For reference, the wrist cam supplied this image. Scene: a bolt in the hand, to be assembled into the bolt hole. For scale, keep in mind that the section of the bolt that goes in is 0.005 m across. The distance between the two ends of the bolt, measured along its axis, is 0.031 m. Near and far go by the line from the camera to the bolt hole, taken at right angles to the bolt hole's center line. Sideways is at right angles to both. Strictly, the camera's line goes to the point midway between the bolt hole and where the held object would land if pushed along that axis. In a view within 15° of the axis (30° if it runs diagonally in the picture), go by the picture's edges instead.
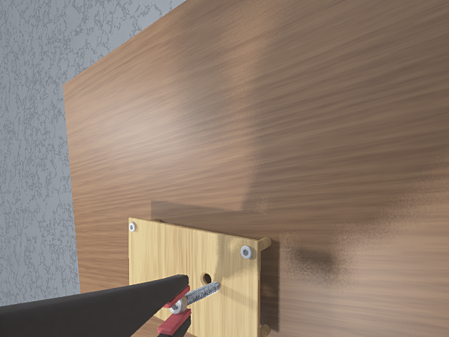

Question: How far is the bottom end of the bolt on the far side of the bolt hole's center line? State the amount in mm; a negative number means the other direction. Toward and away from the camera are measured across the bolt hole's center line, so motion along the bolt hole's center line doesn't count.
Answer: -4.6

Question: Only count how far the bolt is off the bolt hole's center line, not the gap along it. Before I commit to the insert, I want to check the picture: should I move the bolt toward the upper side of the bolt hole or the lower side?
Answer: Move it toward the upper side in the picture.

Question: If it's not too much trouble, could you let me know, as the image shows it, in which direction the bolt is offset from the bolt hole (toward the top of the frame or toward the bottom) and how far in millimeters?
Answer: Toward the bottom of the frame, 5.2 mm

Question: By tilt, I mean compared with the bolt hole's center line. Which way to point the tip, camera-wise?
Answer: Toward the camera.

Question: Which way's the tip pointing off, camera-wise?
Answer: Away from the camera.

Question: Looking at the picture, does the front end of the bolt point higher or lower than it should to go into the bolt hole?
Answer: lower

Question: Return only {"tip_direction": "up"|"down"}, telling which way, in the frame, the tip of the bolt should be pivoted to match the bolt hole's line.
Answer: {"tip_direction": "up"}

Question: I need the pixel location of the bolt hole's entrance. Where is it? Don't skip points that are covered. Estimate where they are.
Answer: (206, 279)

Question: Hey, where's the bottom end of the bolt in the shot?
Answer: (215, 286)

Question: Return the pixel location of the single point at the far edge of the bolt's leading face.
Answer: (212, 288)

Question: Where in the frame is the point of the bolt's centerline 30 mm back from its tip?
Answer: (176, 303)

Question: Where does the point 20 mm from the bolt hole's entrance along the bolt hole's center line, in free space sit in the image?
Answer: (178, 294)

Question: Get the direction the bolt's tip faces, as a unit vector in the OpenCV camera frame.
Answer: [0.50, 0.13, 0.85]

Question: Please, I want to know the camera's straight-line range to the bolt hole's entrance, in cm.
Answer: 15.4 cm

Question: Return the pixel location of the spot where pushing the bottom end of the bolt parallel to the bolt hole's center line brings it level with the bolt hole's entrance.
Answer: (216, 286)
